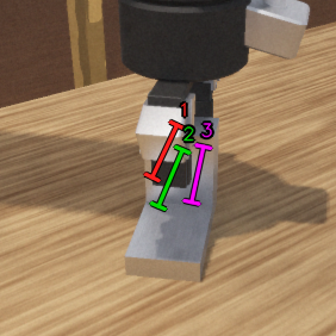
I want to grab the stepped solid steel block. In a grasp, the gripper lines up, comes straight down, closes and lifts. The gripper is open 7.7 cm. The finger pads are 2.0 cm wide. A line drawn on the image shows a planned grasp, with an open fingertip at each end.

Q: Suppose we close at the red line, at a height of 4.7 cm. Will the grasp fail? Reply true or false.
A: false
